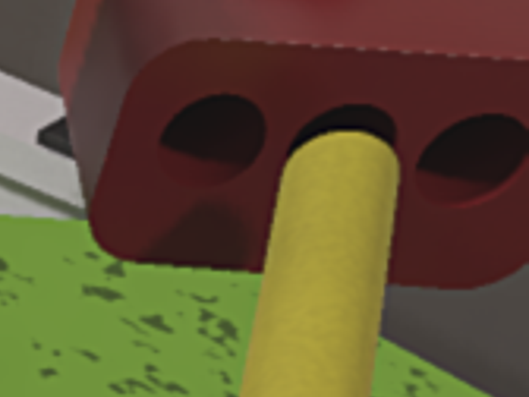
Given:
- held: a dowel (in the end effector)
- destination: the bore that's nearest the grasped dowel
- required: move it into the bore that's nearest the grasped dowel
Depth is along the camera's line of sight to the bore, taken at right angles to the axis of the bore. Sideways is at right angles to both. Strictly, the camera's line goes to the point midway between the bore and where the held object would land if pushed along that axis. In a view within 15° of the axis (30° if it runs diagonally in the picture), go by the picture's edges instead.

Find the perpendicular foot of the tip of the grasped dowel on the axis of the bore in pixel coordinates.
(364, 203)

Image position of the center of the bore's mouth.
(340, 151)

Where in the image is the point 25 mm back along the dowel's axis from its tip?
(306, 377)

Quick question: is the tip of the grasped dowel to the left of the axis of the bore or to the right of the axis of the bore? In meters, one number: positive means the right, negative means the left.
-0.0008

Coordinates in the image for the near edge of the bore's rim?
(323, 112)

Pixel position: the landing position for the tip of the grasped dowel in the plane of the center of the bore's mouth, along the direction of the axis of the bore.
(317, 126)

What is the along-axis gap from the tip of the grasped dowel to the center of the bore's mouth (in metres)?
0.0086 m

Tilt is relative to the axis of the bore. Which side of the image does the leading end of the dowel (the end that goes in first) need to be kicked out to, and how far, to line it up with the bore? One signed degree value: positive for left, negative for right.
16°

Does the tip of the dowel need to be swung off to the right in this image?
No.

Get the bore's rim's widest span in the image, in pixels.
121 px

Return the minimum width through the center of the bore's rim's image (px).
85 px

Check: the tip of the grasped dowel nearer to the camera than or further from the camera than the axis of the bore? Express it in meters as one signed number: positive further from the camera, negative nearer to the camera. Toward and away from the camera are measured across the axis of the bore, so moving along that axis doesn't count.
-0.0034

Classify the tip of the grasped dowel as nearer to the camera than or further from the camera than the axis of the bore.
Nearer
